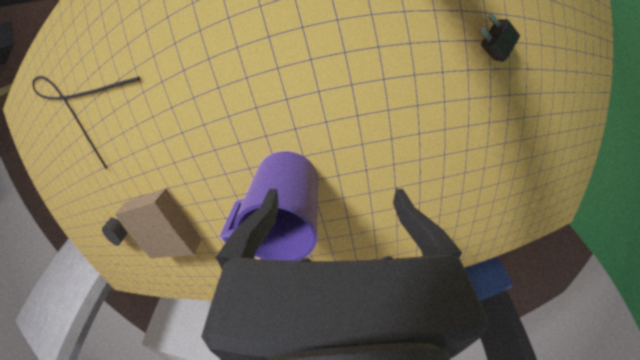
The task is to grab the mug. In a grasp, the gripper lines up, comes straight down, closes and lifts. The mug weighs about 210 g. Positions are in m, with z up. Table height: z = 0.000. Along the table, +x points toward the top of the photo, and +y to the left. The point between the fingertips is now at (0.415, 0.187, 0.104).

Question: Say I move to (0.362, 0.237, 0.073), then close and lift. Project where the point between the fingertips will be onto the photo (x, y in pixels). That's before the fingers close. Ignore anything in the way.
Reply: (278, 223)

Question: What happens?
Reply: It's held firmly, and lifts cleanly.

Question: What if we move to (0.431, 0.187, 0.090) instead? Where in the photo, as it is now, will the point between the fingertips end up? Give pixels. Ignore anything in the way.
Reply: (336, 166)

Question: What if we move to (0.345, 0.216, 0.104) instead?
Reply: (299, 261)

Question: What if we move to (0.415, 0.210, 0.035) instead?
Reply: (308, 152)

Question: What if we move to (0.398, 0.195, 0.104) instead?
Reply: (324, 215)
